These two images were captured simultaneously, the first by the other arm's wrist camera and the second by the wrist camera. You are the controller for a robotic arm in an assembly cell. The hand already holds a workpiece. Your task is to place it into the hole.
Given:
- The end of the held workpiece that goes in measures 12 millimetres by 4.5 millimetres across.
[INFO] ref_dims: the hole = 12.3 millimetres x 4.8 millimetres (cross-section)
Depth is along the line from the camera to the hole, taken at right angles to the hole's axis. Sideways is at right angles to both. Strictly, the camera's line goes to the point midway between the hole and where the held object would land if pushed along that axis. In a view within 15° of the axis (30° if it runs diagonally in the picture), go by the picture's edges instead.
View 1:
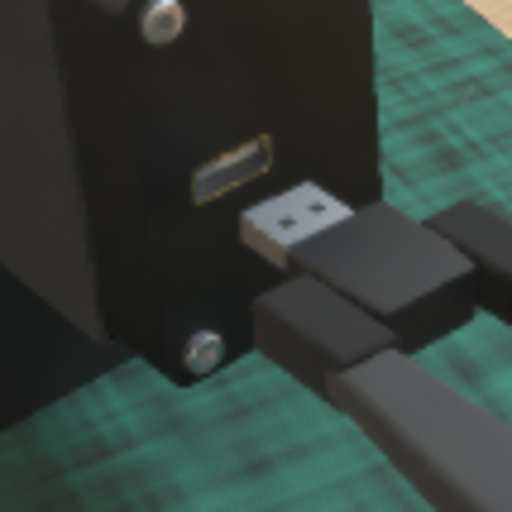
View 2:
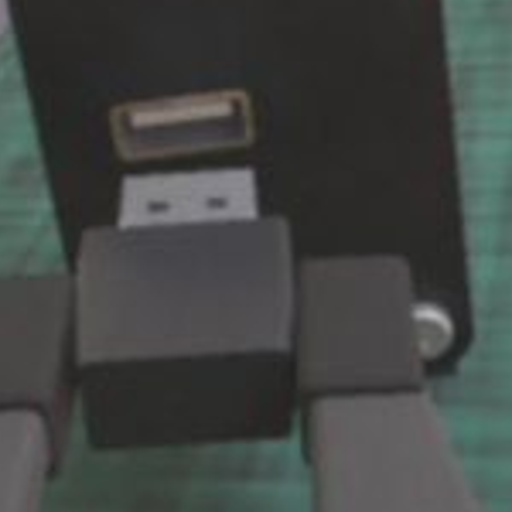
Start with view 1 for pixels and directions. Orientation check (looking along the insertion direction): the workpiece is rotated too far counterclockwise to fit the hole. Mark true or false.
False

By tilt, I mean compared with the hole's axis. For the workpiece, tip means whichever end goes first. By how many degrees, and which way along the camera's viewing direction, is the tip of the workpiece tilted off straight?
2° toward the camera

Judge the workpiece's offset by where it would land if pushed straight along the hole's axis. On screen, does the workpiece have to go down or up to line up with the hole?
Up

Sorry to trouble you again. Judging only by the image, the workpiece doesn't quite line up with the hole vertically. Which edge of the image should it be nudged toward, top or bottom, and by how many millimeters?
Top, 1.4 mm

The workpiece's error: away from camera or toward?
Away from the camera.

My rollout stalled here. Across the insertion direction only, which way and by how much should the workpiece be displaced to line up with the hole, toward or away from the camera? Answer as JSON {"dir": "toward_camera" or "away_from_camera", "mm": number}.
{"dir": "toward_camera", "mm": 2.5}

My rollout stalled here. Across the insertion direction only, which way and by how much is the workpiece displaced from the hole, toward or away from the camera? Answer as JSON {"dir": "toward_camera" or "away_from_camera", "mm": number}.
{"dir": "away_from_camera", "mm": 2.5}
